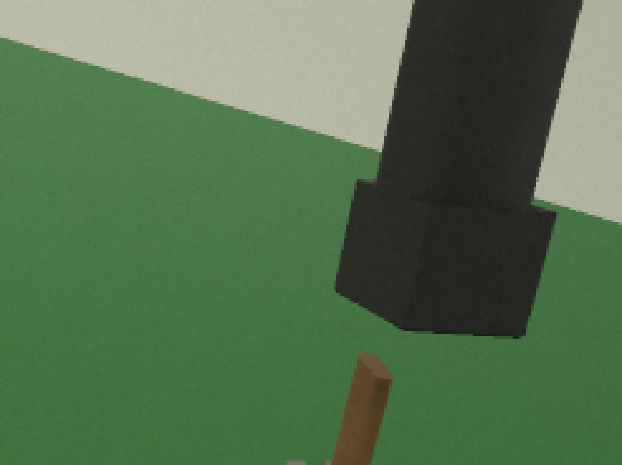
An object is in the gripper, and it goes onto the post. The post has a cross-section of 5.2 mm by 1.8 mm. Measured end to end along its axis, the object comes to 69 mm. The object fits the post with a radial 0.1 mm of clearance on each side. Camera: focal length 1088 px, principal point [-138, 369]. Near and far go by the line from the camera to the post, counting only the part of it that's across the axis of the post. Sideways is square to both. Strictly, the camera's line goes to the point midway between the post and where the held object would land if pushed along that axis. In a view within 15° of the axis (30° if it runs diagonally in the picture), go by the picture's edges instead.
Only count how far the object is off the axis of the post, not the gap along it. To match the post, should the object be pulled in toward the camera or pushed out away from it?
Pushed out

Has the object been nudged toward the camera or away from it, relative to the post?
Toward it

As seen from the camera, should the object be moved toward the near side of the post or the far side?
far

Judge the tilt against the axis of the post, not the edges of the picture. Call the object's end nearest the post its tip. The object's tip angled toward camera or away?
toward

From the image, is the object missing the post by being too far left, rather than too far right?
No

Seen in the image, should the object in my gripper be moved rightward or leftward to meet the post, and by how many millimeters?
Leftward, 3 mm

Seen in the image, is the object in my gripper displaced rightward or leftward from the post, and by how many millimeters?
Rightward, 3 mm

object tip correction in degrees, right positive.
-1.8

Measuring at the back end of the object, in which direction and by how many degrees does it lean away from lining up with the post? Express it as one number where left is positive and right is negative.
+1.8°

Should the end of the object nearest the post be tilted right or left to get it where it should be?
left
